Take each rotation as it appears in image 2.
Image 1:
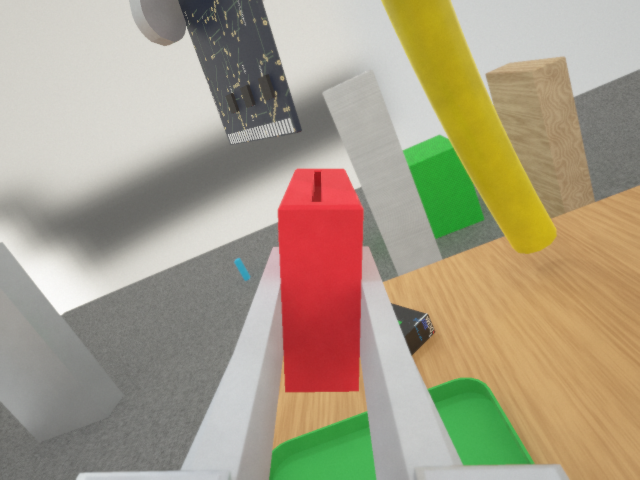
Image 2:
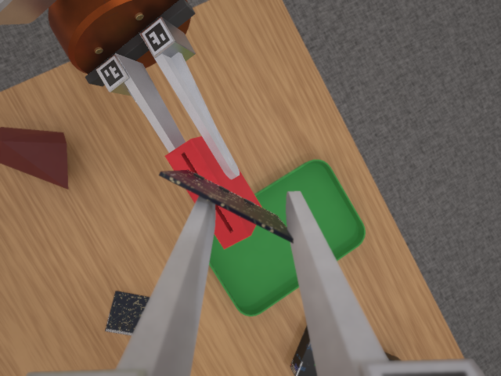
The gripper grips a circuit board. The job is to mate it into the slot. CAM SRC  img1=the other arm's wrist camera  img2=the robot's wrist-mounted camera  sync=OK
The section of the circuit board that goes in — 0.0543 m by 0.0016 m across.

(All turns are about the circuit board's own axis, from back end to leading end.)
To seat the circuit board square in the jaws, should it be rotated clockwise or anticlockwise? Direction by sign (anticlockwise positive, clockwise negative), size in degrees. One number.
28
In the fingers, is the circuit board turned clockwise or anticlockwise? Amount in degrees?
clockwise, 28°
